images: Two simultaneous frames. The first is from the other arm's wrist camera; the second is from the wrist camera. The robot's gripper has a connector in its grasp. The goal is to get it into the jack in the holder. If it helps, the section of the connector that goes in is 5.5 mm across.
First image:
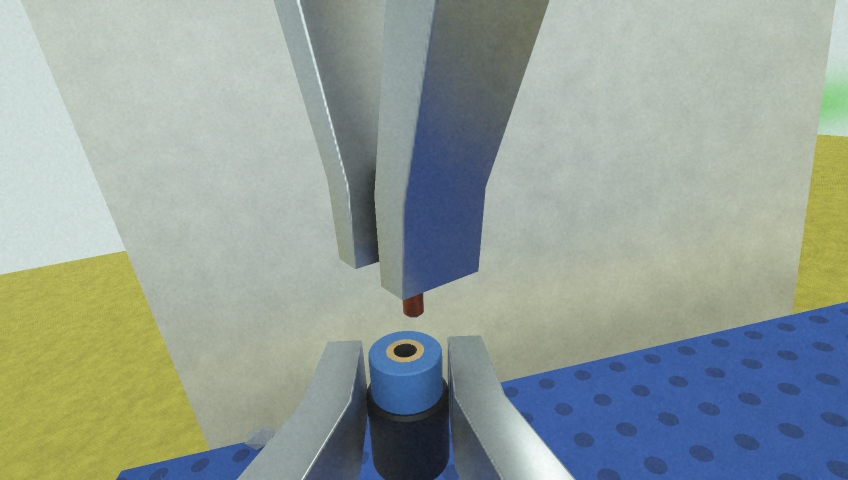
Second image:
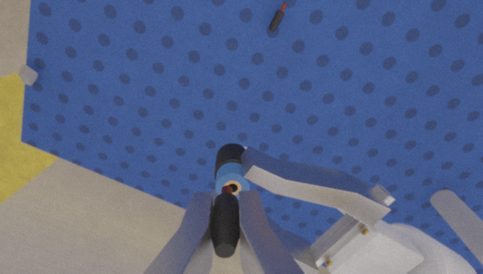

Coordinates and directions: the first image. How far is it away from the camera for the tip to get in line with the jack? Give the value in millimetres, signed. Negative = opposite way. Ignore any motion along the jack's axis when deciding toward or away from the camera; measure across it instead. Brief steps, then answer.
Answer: The first image: tip at (413, 313), jack at (405, 350)
The second image: tip at (226, 188), jack at (232, 188)
Let g be the gap along the axis, d the offset away from the first image's camera, and s the offset to the right in the first image
s ≈ 2.7 mm
In the first image it looks 9.1 mm out along the axis: 0.82 g + 0.58 d - 0.01 s = 9.1
In the second image it looks -3.0 mm across the axis (right is positive): -0.85 d + 0.53 s = -3.0
Solving: g = 7.4 mm, d = 5.2 mm
So: -5.2

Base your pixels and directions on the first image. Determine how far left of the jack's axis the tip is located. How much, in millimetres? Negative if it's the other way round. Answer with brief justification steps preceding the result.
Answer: Tip at (413, 313), jack at (405, 350)
Gap along the axis ≈ 7.5 mm
Pushed straight in, it lands at (414, 338)
Its miss has a component of 10.4 px right
Scale that way ≈ 3.8 px/mm
Offset = 10.4 / 3.8 = 2.7 mm
So: -2.7
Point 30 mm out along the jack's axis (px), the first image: (398, 241)
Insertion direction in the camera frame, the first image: [0.03, 0.93, 0.36]
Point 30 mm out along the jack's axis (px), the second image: (232, 228)
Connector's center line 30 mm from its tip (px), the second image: (225, 233)
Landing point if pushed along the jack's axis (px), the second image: (227, 180)
